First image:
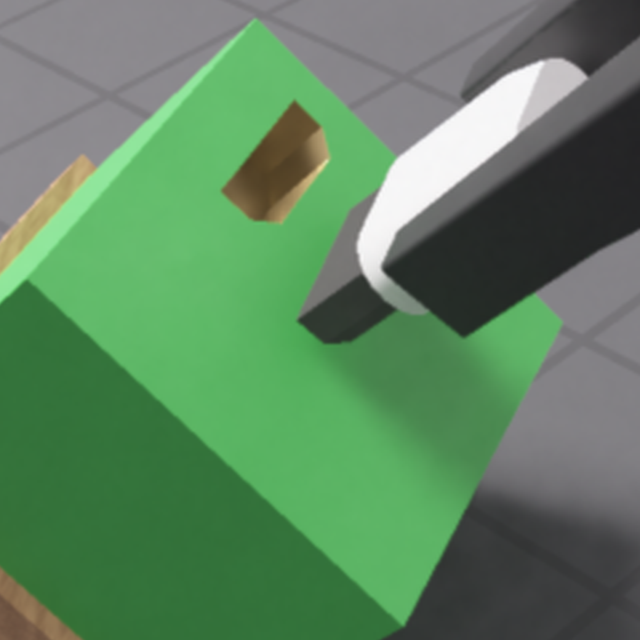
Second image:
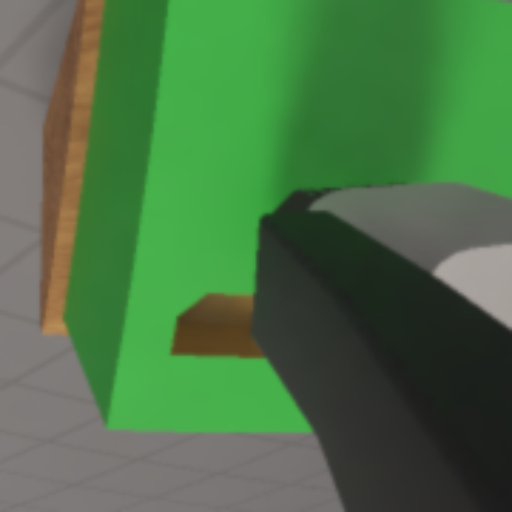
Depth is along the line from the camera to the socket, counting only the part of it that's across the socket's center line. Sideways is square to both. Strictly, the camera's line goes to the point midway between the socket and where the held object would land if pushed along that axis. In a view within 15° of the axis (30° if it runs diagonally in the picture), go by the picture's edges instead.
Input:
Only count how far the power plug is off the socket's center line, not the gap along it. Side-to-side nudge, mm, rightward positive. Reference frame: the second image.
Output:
-10 mm

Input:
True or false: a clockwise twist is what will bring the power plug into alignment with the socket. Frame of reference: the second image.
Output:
True

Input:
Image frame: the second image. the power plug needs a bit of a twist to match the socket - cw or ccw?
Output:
cw

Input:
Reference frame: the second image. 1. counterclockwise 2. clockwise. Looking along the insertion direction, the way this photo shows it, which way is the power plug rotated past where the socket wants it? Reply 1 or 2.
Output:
1

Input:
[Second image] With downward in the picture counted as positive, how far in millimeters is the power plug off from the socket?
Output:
-14 mm

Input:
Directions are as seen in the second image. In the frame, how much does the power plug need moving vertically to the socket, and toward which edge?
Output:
14 mm, toward the bottom edge

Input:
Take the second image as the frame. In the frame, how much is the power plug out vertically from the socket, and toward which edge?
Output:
14 mm, toward the top edge
